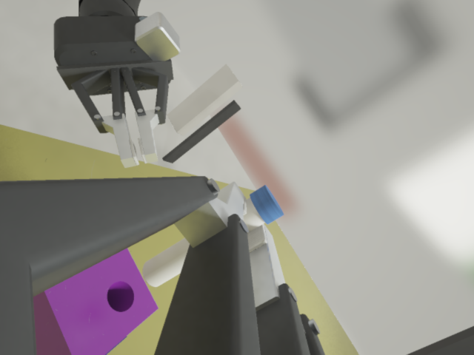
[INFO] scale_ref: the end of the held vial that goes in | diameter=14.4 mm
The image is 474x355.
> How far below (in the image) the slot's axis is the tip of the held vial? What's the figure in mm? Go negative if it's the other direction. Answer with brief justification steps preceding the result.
Tip at (151, 274), slot at (121, 296)
Gap along the axis ≈ 23.5 mm
Pushed straight in, it lands at (121, 294)
Its miss has a component of 1.1 px toward the top of the picture
Scale that way ≈ 1.82 px/mm
Offset = 1.1 / 1.82 = 0.6 mm
=> -0.6

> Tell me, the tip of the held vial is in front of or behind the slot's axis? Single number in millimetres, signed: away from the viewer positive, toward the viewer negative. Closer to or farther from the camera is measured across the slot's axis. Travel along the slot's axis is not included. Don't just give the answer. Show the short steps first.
Tip at (151, 274), slot at (121, 296)
Gap along the axis ≈ 23.5 mm
Pushed straight in, it lands at (121, 294)
Its miss has a component of 1.3 px away from the viewer
Scale that way ≈ 1.69 px/mm
Offset = 1.3 / 1.69 = 0.8 mm
=> +0.8
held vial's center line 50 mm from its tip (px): (228, 227)
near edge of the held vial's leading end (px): (144, 279)
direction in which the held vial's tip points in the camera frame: [-0.84, 0.53, 0.13]
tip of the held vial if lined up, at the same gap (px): (151, 275)
